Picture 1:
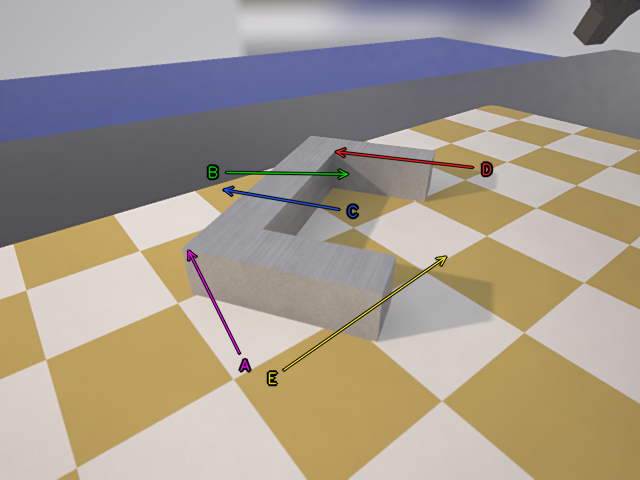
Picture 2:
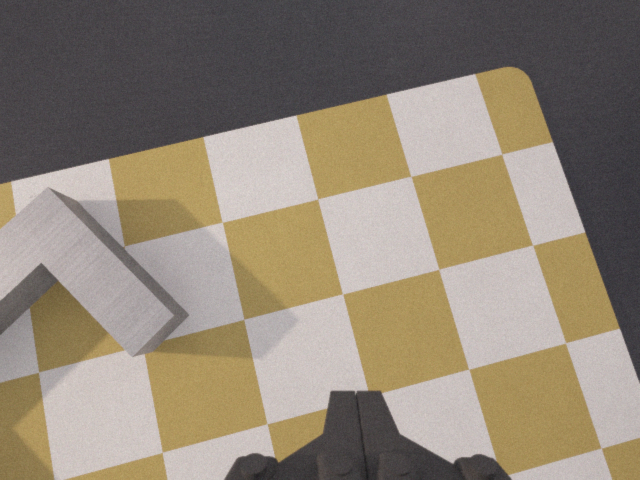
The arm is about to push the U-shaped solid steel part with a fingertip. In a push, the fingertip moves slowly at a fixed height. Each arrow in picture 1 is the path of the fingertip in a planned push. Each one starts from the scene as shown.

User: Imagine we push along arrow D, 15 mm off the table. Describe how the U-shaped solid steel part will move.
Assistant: It slides, and turns counterclockwise by about 30° (seen from above).

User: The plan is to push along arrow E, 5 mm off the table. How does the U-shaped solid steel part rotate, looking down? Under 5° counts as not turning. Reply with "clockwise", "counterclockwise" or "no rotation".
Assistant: counterclockwise
